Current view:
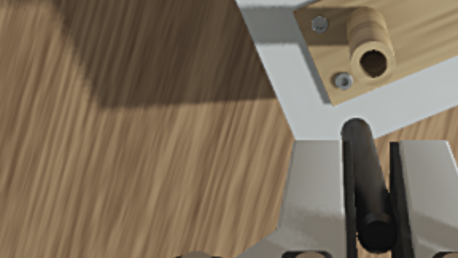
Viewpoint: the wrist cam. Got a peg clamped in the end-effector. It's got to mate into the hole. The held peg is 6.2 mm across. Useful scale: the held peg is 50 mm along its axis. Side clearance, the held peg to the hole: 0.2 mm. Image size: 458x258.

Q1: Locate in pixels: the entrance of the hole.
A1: (373, 63)

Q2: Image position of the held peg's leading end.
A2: (355, 132)

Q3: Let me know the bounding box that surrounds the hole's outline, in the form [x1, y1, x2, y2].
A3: [359, 49, 387, 77]

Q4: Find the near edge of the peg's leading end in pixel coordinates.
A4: (354, 120)

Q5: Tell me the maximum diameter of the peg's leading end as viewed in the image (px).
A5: 23 px

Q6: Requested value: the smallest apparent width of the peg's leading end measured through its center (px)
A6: 22 px

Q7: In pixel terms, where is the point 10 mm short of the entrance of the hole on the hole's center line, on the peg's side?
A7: (376, 77)

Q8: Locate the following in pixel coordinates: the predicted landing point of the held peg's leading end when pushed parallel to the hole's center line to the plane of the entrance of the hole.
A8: (350, 87)

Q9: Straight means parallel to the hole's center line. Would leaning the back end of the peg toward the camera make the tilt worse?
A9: Yes

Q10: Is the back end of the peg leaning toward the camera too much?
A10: Yes

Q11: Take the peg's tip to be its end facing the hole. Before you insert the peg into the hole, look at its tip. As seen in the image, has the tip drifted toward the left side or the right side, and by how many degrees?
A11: The left side, 2 degrees

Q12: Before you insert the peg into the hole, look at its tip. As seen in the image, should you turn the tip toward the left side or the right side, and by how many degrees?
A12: The right side, 2 degrees

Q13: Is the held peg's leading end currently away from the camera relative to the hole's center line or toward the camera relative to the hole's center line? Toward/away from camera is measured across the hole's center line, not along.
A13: away

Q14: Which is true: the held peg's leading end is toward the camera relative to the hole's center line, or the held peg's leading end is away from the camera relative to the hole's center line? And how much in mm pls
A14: away, 4.7 mm

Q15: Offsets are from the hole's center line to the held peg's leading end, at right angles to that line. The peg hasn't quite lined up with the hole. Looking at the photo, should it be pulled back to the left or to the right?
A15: It should be pulled back to the right.

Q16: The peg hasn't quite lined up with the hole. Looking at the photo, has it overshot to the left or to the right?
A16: It has overshot to the left.
